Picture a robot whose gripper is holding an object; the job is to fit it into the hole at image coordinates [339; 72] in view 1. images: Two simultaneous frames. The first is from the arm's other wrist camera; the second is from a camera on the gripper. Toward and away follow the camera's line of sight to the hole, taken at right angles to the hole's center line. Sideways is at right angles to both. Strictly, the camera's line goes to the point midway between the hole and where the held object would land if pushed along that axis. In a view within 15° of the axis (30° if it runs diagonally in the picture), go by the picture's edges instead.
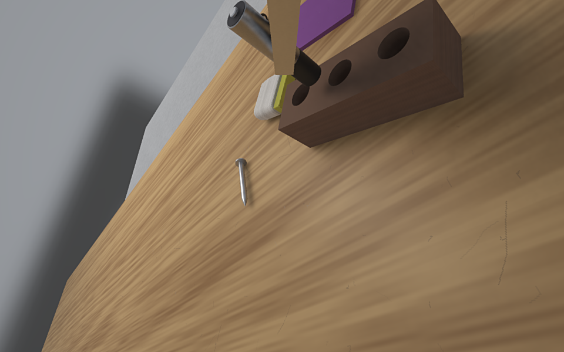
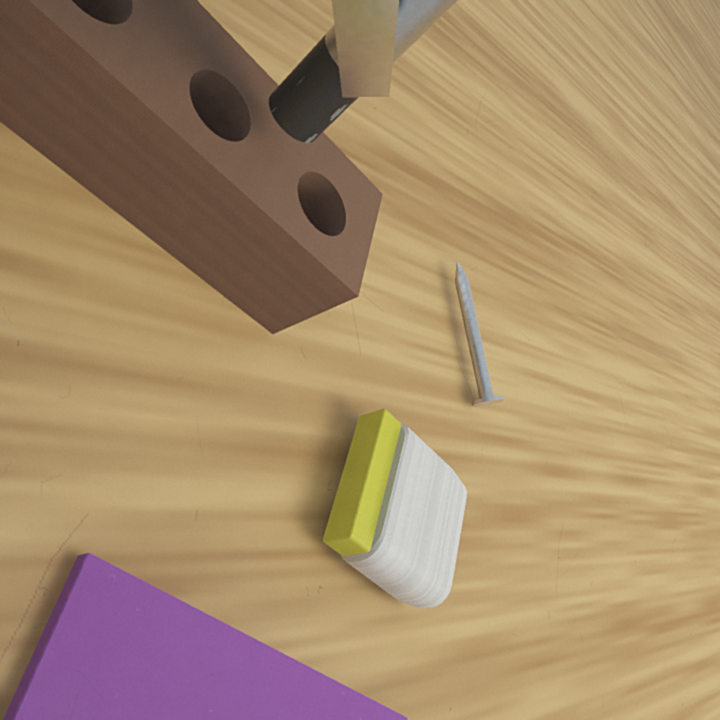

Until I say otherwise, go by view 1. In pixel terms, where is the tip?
(312, 76)
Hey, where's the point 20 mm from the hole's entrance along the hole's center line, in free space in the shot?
(307, 46)
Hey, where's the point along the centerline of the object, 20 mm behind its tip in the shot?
(282, 51)
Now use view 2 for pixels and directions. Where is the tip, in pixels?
(292, 118)
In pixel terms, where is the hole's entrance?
(221, 105)
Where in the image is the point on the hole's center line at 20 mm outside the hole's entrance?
(303, 42)
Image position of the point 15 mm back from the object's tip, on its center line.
(349, 59)
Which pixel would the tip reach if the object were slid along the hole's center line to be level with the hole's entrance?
(263, 138)
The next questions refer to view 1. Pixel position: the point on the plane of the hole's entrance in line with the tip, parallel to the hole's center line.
(323, 84)
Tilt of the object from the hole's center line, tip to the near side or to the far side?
Far side
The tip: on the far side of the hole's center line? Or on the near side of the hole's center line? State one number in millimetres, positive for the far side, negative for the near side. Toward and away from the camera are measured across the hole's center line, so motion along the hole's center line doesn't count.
4.9
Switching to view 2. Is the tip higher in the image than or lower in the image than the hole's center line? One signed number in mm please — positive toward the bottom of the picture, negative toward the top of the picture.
8.4
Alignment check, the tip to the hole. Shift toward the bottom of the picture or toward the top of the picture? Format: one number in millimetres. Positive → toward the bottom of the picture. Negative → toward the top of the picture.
-8.4
